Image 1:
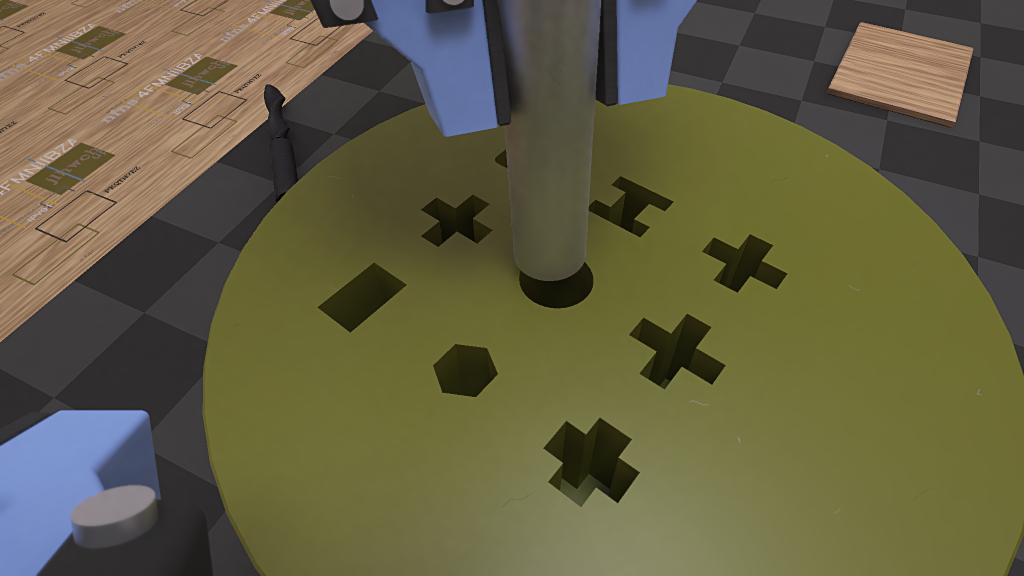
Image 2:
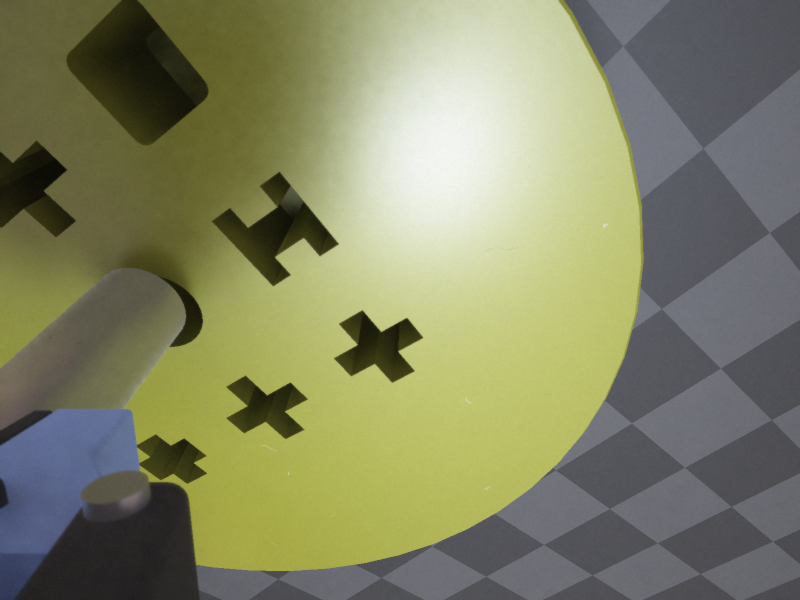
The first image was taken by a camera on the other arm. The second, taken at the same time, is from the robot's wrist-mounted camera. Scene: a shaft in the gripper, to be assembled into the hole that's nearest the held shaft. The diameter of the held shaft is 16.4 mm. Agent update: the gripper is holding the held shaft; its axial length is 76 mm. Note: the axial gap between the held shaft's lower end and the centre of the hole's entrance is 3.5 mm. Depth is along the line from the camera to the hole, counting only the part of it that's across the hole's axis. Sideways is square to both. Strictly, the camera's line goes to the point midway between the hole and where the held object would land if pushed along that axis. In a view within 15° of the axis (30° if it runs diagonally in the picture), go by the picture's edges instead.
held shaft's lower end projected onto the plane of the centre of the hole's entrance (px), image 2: [152, 294]
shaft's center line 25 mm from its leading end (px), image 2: [61, 394]
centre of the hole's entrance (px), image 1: [556, 278]
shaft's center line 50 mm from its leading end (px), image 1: [548, 56]
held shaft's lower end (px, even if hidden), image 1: [549, 255]

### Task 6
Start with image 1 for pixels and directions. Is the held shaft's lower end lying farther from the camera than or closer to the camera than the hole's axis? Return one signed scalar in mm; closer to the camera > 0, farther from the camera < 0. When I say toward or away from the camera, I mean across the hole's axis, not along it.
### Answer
-3.9

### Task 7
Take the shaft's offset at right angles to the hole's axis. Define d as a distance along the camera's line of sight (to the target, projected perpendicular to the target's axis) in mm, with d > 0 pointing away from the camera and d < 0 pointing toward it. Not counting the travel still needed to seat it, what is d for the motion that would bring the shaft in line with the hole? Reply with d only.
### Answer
-3.9
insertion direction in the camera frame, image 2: [0.01, -0.54, 0.84]
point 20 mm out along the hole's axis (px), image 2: [107, 378]
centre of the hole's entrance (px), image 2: [159, 312]
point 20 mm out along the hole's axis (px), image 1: [559, 216]

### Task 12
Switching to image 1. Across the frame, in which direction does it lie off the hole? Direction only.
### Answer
left

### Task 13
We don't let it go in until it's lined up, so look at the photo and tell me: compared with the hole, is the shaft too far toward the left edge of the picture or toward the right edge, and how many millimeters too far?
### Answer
Toward the left edge, 1.8 mm
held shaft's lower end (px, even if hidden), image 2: [144, 304]
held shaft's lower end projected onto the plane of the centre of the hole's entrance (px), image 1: [549, 265]

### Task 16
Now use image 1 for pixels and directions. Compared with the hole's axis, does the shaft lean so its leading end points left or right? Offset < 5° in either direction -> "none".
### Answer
none

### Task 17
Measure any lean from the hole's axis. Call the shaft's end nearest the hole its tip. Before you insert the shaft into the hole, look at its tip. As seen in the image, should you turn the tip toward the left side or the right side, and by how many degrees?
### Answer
The left side, 2 degrees

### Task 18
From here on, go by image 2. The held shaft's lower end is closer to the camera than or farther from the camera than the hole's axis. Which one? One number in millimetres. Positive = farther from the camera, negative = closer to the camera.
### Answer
-2.9

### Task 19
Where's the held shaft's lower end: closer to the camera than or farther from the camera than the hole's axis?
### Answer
closer
